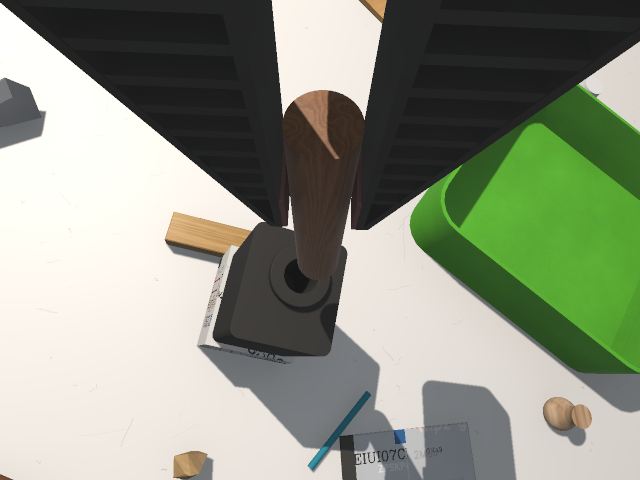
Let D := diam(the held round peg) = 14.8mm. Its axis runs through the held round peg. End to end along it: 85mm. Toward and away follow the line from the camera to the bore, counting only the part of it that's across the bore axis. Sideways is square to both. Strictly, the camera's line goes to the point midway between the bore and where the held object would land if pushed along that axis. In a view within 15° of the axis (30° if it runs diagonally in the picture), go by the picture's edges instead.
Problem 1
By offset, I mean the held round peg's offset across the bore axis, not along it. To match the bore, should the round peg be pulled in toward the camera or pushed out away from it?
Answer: Pushed out

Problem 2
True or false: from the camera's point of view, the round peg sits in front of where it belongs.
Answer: True

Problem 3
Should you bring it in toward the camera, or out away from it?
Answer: Out away from it

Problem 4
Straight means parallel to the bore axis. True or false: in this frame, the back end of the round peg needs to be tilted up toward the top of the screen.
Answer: False

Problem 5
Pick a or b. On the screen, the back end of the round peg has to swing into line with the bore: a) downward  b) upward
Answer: a

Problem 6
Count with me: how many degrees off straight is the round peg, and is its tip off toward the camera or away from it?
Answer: 14 degrees, away from the camera.

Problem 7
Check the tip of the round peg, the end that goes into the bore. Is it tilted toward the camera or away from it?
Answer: Away from it

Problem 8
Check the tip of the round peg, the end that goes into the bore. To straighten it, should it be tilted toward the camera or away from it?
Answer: Toward the camera

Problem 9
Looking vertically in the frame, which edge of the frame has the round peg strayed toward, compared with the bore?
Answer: The top edge
